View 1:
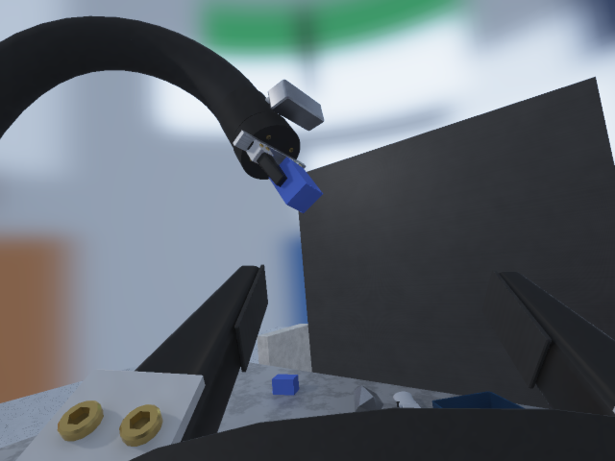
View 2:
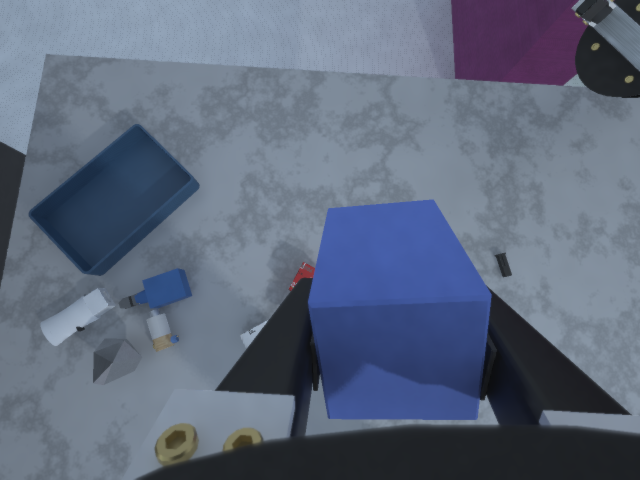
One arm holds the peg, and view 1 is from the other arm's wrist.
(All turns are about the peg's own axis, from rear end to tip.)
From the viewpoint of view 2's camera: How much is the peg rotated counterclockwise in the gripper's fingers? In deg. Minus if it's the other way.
5

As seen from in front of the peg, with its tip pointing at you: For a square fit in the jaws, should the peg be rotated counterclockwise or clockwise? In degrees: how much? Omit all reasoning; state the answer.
Counterclockwise, 5°

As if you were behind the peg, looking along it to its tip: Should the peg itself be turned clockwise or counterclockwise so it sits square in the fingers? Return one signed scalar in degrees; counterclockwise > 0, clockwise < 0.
-5

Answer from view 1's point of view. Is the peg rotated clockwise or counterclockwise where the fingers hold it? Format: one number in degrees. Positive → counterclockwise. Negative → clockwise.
-5
